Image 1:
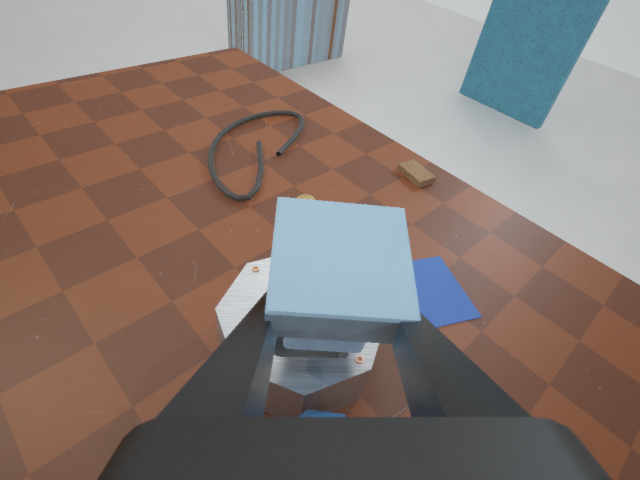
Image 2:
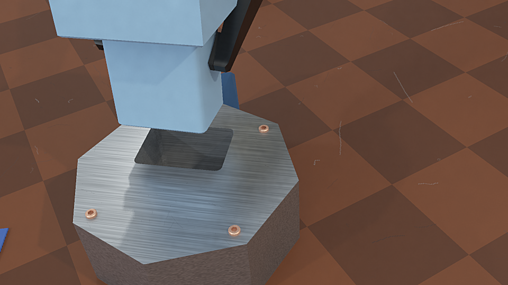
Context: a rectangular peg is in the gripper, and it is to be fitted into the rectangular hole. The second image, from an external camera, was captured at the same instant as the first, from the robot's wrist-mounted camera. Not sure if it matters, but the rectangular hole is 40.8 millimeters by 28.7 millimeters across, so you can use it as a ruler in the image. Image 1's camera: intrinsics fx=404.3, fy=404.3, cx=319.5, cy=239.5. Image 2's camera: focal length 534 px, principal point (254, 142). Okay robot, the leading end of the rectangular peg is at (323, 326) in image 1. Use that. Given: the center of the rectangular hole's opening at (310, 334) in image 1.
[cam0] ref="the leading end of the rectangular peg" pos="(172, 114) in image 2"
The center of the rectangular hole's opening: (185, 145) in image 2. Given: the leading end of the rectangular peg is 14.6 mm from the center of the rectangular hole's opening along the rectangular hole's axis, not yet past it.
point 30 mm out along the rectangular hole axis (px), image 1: (316, 301)
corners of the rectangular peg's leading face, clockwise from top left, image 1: (288, 301), (357, 306), (360, 351), (285, 347)
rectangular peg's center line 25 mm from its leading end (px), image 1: (329, 303)
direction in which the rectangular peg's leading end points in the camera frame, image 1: [-0.11, 0.60, 0.79]
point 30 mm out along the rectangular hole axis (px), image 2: (174, 92)
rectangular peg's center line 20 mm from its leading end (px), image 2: (166, 73)
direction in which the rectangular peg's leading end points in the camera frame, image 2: [0.03, 0.84, 0.55]
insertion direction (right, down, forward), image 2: [0.07, 0.75, 0.66]
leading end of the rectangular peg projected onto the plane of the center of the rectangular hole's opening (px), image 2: (177, 138)
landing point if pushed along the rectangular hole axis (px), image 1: (320, 340)

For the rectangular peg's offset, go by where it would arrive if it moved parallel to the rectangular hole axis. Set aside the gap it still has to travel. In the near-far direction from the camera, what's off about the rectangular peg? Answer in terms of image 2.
It's too far from the camera.

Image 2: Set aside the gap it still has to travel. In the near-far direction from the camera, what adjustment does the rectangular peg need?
Move it nearer the camera.

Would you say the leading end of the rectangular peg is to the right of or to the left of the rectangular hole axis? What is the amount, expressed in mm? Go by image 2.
2.8 mm left

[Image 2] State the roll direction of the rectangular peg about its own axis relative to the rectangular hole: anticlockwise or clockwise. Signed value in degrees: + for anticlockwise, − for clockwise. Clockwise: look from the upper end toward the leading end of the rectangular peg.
-2.3

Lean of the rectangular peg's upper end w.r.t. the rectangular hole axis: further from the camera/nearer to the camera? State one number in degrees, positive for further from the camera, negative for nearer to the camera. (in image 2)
7.4

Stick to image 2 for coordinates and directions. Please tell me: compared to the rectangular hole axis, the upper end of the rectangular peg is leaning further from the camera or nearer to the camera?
further

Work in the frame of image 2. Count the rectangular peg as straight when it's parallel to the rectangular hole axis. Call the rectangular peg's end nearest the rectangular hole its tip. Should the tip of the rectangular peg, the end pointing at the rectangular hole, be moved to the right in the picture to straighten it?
Yes

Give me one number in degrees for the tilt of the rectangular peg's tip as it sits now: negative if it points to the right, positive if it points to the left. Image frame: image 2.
+3.7°
